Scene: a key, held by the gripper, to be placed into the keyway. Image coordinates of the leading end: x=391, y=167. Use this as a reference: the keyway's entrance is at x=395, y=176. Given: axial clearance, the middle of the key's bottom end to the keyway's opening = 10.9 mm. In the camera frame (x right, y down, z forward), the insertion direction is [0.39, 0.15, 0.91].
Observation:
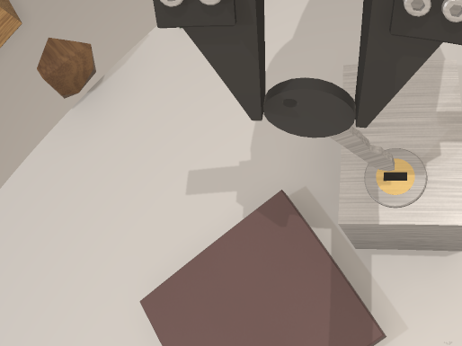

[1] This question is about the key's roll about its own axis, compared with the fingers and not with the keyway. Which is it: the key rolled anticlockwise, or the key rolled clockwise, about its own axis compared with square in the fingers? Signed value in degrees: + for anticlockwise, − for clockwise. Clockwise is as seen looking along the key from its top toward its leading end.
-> -3
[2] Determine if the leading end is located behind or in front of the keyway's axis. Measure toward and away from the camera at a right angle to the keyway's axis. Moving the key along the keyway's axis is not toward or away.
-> in front
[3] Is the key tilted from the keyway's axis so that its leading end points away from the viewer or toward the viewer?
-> toward
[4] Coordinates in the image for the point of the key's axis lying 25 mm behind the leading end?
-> x=342, y=132
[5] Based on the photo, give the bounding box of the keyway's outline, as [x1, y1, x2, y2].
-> [383, 172, 407, 180]
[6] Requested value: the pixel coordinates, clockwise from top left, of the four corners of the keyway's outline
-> x=383, y=172, x=407, y=172, x=407, y=180, x=383, y=180
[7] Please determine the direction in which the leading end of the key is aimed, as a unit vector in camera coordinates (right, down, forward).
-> [0.76, 0.21, 0.61]
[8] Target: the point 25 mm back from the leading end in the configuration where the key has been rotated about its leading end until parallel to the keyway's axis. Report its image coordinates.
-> x=381, y=130
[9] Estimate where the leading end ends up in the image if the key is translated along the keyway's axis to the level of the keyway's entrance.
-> x=395, y=180
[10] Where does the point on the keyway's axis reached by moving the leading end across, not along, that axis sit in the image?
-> x=391, y=163
